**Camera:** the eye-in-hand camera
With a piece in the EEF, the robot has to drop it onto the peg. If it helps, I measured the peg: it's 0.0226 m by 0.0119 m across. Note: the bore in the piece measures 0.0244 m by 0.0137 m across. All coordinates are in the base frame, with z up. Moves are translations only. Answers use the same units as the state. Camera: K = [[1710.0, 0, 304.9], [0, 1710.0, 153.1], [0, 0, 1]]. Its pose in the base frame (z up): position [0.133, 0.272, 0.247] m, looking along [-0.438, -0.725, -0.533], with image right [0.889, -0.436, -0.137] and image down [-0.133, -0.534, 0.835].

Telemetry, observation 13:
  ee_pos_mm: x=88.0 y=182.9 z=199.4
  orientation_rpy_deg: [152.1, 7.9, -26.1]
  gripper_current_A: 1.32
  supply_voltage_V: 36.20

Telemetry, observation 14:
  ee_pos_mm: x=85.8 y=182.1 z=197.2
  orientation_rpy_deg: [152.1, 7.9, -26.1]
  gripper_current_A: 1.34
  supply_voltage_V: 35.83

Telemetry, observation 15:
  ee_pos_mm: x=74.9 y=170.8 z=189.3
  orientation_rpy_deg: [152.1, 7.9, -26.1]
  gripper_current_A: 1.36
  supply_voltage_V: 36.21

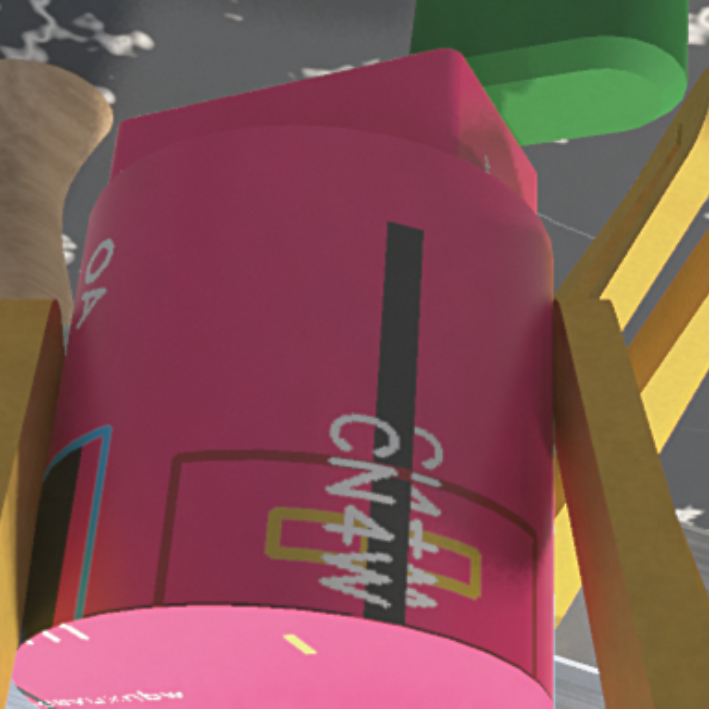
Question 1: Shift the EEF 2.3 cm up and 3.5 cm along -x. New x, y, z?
x=39.9 y=170.8 z=212.3

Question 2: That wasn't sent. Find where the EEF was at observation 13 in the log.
x=88.0 y=182.9 z=199.4

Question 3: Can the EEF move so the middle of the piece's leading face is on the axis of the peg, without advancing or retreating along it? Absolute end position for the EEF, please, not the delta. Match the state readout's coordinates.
x=92.8 y=170.1 z=189.3
